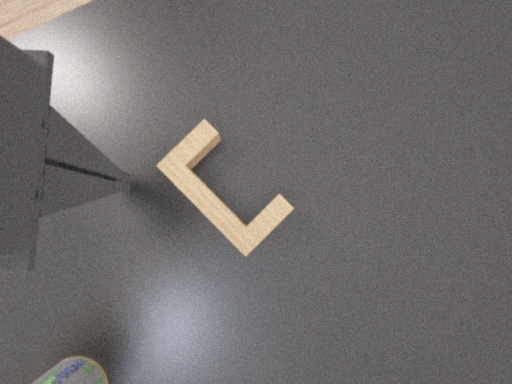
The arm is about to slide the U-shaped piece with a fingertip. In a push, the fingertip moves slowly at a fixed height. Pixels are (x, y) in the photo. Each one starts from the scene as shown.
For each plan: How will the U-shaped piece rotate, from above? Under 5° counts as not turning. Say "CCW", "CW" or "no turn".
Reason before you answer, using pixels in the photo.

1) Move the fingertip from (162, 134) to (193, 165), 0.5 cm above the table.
Center of mass: (219, 194)
Looking along the push, its line passes 0.1 cm left of the center of mass.
That leaves almost no lever to turn it.
Answer: no turn

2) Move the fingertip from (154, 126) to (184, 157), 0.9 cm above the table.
Center of mass: (219, 194)
Looking along the push, its line passes 0.1 cm left of the center of mass.
That leaves almost no lever to turn it.
Answer: no turn

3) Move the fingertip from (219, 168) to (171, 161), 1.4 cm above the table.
Center of mass: (219, 194)
Looking along the push, its line passes 2.1 cm right of the center of mass.
Pushing on the right turns it counterclockwise.
Answer: CCW

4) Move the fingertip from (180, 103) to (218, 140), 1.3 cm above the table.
Center of mass: (219, 194)
Looking along the push, its line passes 3.1 cm left of the center of mass.
Pushing on the left turns it clockwise.
Answer: CW

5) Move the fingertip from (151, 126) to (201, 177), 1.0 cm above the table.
Center of mass: (219, 194)
Looking along the push, its line passes 0.1 cm right of the center of mass.
That leaves almost no lever to turn it.
Answer: no turn

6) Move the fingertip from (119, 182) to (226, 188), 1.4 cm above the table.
Center of mass: (219, 194)
Looking along the push, its line passes 0.6 cm left of the center of mass.
Pushing on the left turns it clockwise.
Answer: CW

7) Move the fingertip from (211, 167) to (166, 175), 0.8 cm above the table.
Center of mass: (219, 194)
Looking along the push, its line passes 2.5 cm right of the center of mass.
Pushing on the right turns it counterclockwise.
Answer: CCW

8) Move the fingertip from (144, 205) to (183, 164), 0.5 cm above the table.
Center of mass: (219, 194)
Looking along the push, its line passes 4.2 cm left of the center of mass.
Pushing on the left turns it clockwise.
Answer: CW
